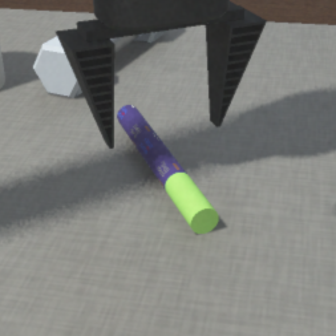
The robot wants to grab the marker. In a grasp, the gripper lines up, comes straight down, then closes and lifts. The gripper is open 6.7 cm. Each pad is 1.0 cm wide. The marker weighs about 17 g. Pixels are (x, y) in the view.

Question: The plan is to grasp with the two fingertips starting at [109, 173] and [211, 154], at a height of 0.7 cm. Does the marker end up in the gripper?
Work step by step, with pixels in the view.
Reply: Way in: clear.
The fingers overlap it by 0.9 cm from their tips.
Width at the pads: 1.5 cm
Once gripped, the pads press on it head-on.
Weight: about 17 g
Center of mass: [161, 161], 0.1 cm horizontally from the middle of where it's gripped
The pads can hold that.
Answer: Yes.
